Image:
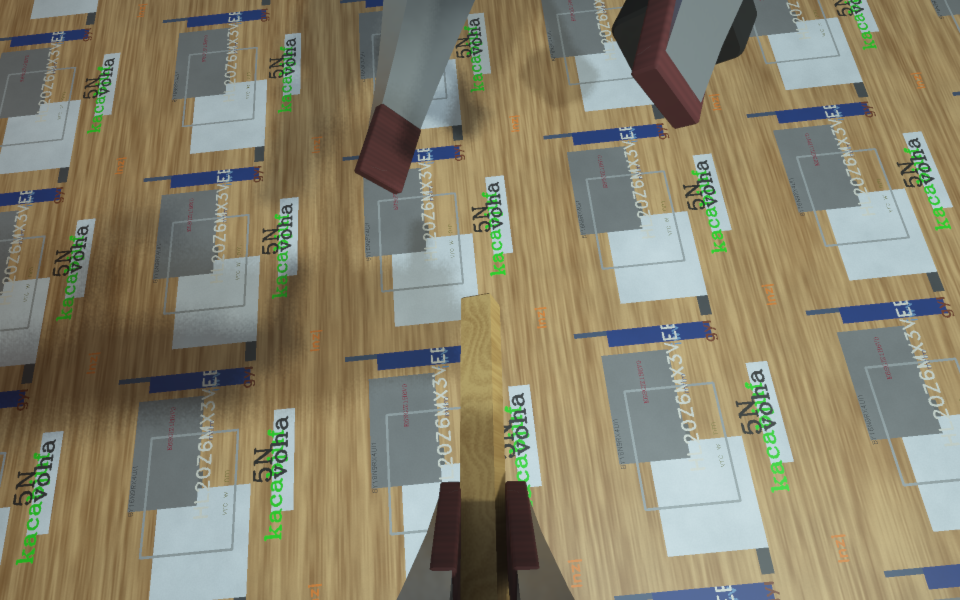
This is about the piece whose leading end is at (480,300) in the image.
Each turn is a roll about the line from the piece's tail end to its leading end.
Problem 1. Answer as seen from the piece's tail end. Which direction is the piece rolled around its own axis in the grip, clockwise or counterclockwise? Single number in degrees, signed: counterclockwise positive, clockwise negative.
20
